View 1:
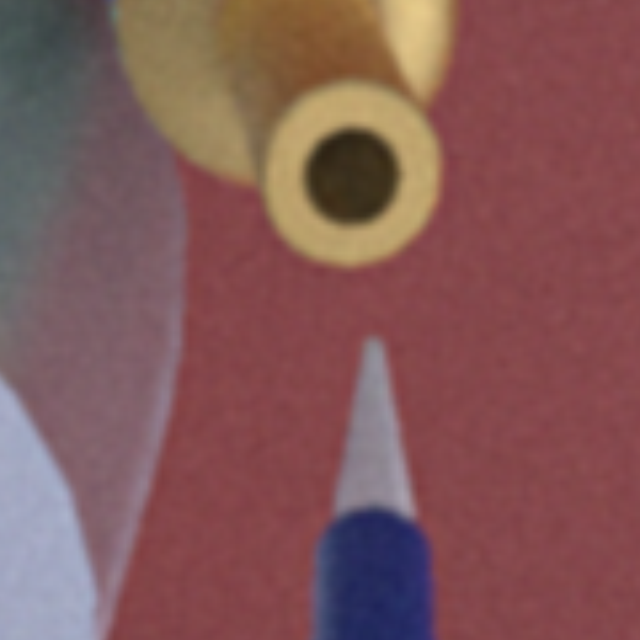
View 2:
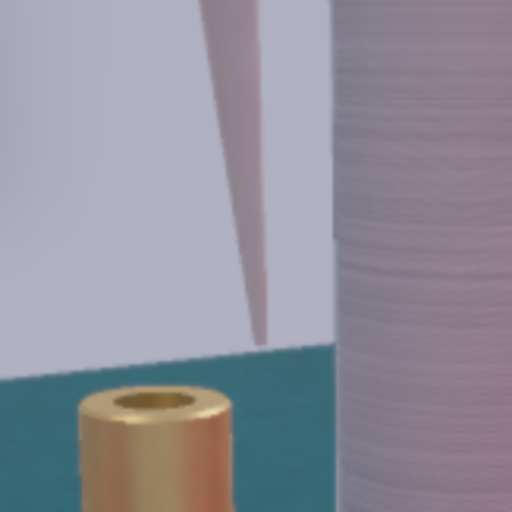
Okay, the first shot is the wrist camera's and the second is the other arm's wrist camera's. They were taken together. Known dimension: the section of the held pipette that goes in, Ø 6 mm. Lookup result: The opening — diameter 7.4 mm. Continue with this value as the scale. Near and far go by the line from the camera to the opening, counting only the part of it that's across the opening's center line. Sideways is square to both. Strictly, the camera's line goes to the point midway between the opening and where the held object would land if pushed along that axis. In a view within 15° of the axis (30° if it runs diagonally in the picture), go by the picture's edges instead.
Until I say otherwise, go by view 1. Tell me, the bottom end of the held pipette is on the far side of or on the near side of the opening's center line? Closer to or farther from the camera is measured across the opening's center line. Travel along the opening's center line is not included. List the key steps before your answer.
View 1: leading end at (373, 345), opening at (352, 177)
View 2: leading end at (261, 344), opening at (154, 400)
Let g be the gap along the axis, d the offset away from view 1's camera, and s the offset to the right in view 1
s ≈ -2.9 mm
In view 1 it looks 11.5 mm out along the axis: 0.31 g + 0.95 d + 0.02 s = 11.5
In view 2 it looks 4.6 mm out along the axis: 0.98 g - 0.05 d + 0.2 s = 4.6
Solving: g = 5.8 mm, d = 10.3 mm
So: far side
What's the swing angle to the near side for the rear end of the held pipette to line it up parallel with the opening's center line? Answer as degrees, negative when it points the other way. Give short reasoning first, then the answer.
If it were straight, the held pipette would be seen about 21° from end-on
It's seen about 19° from end-on
Its rear end leans 21 - 19 = 2° to the near side, so its leading end points to the far side
So: -2
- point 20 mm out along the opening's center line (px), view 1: (387, 266)
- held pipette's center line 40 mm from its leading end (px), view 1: (373, 567)
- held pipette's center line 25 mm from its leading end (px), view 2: (232, 45)
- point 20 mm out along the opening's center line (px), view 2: (146, 172)
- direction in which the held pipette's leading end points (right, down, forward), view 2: [0.07, 0.93, 0.37]
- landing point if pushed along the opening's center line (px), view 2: (262, 410)
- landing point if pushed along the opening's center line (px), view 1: (363, 318)
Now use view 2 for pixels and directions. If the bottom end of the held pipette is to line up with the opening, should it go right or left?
left
